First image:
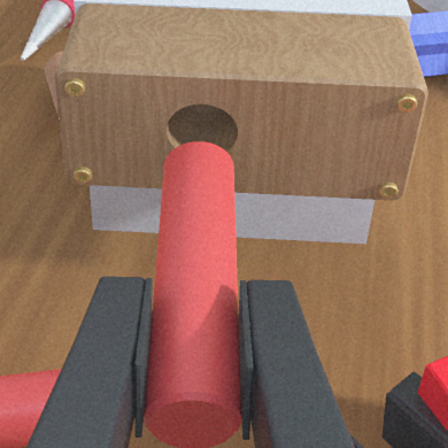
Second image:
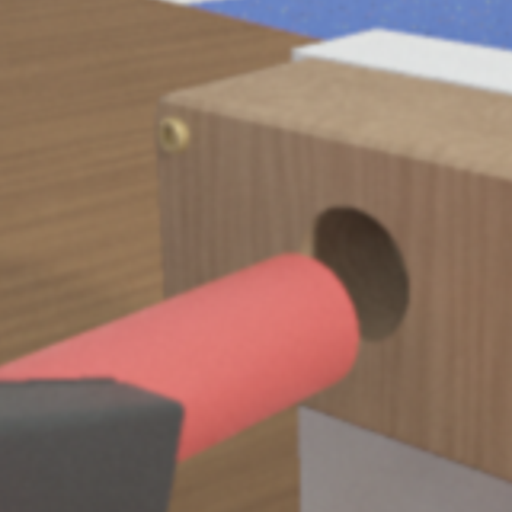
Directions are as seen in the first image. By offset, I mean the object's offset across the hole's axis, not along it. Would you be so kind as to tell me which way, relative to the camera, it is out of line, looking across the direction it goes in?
Away from the camera
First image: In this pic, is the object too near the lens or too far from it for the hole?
Too far
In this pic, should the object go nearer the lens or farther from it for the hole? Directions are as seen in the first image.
Nearer
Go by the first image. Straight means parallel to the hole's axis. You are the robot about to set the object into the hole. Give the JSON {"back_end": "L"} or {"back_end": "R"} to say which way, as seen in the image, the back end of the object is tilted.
{"back_end": "R"}
